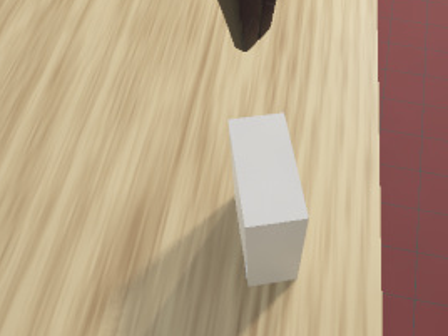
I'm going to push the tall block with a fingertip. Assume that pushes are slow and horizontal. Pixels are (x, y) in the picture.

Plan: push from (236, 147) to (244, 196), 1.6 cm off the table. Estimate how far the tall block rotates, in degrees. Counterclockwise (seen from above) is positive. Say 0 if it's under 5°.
26
